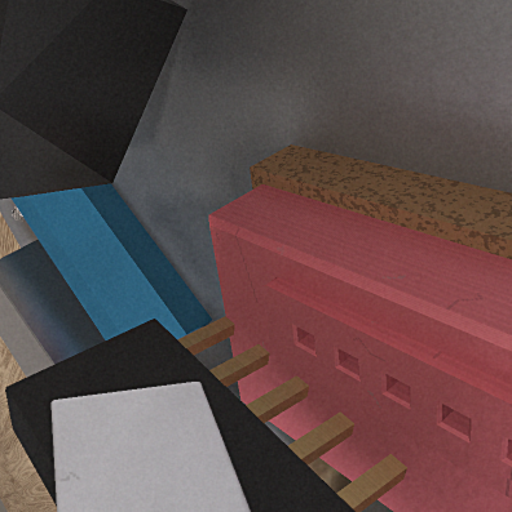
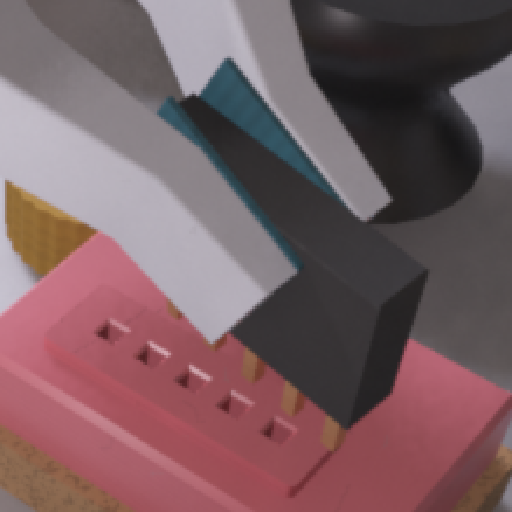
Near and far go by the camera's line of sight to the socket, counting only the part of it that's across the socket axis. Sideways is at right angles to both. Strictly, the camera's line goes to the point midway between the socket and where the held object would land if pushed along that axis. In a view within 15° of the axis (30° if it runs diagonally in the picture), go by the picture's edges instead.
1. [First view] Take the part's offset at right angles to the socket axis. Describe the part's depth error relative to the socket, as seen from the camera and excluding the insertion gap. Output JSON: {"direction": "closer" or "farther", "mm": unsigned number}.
{"direction": "farther", "mm": 5.5}
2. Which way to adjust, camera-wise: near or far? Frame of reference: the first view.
Near.
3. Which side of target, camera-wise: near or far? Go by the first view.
Far.
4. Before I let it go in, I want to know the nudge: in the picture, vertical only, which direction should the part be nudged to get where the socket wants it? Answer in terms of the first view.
Down
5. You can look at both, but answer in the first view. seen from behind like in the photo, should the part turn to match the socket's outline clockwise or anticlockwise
anticlockwise
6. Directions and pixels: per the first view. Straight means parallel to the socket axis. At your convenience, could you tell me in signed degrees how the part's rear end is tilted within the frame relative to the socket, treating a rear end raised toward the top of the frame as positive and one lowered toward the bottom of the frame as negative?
+6°
